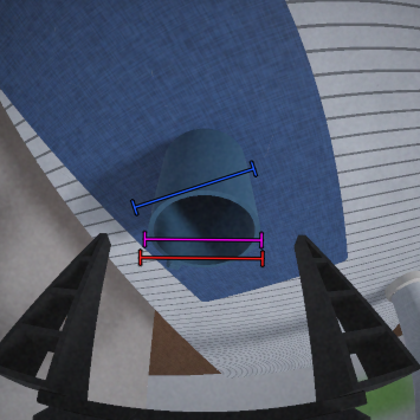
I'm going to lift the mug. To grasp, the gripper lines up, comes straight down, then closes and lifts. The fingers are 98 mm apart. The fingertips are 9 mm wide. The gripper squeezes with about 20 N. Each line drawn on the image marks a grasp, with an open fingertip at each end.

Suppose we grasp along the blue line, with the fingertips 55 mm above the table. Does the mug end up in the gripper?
Yes
